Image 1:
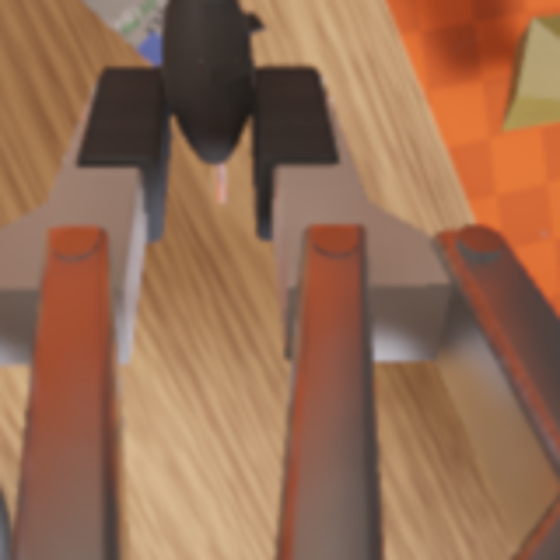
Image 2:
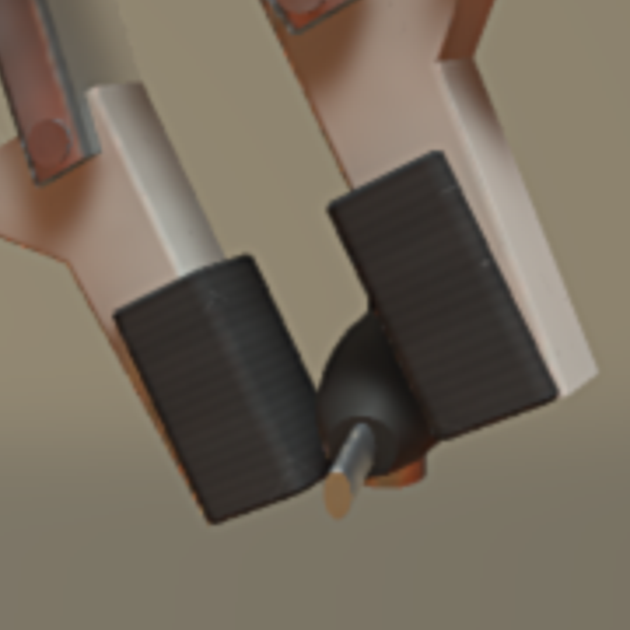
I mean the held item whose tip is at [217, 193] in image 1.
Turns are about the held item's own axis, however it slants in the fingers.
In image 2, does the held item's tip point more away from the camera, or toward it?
toward
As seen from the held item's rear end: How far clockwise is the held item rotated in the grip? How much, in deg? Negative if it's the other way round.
-27
